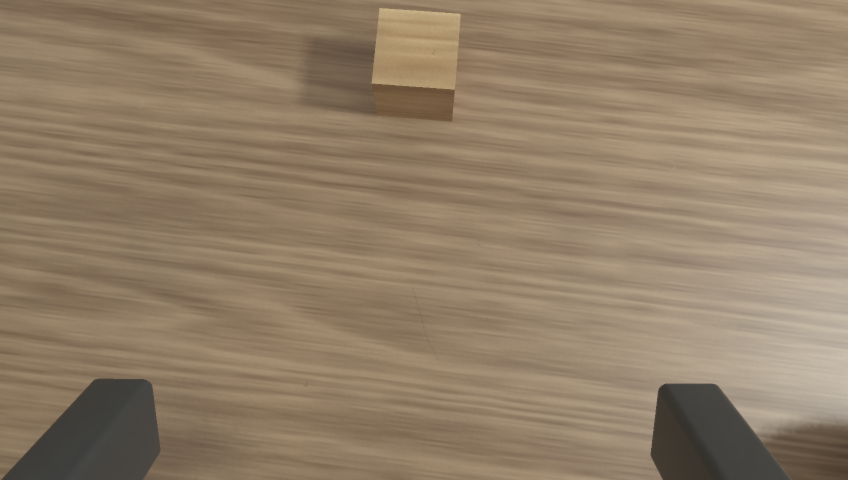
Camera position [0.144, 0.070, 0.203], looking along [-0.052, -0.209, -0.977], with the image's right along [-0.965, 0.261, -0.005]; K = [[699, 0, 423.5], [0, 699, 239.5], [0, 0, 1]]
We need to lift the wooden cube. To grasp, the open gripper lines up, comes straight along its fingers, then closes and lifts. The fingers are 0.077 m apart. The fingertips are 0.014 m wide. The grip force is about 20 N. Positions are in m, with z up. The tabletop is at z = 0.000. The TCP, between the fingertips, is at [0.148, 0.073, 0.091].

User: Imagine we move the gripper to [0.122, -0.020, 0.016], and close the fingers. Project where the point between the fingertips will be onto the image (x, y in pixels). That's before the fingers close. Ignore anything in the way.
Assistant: [418, 67]

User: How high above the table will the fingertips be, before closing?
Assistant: 0.016 m

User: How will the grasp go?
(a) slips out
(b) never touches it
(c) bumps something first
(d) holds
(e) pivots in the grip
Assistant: d

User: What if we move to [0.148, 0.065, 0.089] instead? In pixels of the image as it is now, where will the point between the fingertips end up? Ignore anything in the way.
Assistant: [392, 369]

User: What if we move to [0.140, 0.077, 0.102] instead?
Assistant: [466, 439]
